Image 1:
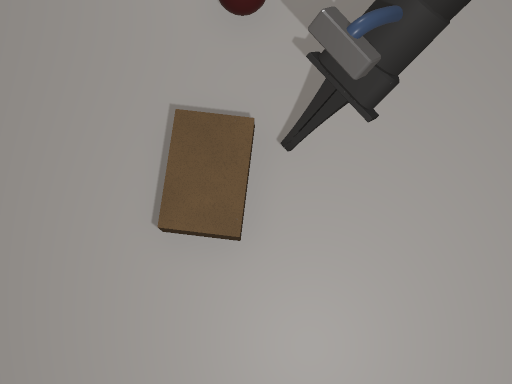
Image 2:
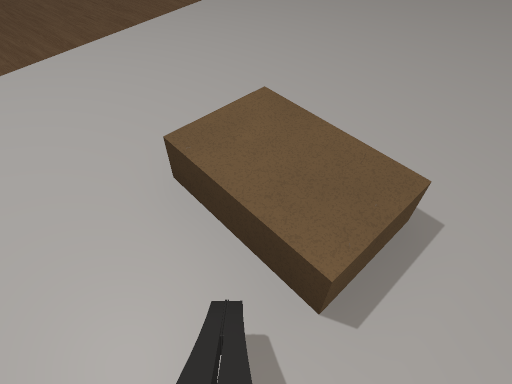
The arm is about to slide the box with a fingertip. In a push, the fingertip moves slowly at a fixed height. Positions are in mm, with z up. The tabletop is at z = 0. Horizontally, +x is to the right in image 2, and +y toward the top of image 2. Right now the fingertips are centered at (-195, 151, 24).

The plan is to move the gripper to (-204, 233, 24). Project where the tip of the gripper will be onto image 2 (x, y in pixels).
(220, 170)

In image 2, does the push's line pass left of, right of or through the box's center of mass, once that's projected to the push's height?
Left of it

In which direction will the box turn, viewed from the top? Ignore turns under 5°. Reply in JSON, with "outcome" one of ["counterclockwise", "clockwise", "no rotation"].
{"outcome": "clockwise"}

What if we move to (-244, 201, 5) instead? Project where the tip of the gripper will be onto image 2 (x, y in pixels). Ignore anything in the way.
(148, 233)

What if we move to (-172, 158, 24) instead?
(280, 292)
